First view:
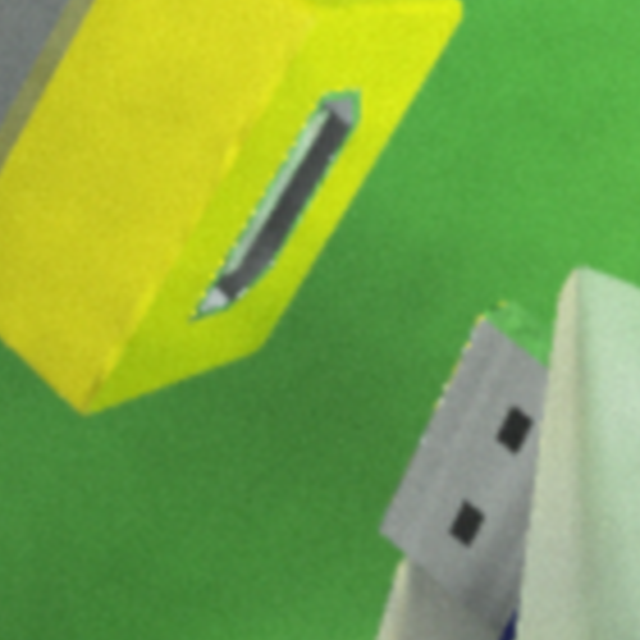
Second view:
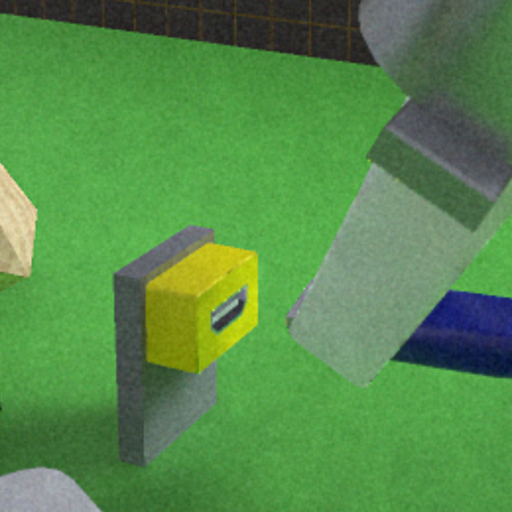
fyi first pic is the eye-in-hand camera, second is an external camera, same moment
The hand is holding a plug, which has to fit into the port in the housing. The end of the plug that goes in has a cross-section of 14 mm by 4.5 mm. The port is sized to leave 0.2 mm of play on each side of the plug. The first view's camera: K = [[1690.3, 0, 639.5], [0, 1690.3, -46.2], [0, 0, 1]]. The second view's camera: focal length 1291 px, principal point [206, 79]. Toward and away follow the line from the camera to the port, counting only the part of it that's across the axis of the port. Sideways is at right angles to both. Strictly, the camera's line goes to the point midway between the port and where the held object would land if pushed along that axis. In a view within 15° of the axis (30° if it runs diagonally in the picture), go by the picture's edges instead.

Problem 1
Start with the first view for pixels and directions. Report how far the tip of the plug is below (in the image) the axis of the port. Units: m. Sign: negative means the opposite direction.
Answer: +0.0024
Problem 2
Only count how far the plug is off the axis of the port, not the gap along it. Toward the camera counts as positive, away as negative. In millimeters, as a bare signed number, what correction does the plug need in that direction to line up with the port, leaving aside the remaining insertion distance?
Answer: -3.7
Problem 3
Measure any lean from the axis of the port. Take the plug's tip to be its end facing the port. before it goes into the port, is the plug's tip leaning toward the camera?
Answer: no
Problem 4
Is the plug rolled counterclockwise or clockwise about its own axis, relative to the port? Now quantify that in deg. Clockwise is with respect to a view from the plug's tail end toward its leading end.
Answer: Counterclockwise, 10 deg
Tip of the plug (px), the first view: [451, 407]
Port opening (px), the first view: [285, 202]
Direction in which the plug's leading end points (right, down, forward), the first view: [-0.78, -0.52, 0.35]
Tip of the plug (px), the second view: [299, 306]
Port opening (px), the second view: [229, 311]
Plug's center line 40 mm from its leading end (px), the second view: [504, 337]
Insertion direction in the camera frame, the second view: [-0.87, -0.11, 0.47]
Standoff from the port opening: 0.0157 m
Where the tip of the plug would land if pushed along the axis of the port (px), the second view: [228, 291]
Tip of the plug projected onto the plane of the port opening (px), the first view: [235, 219]
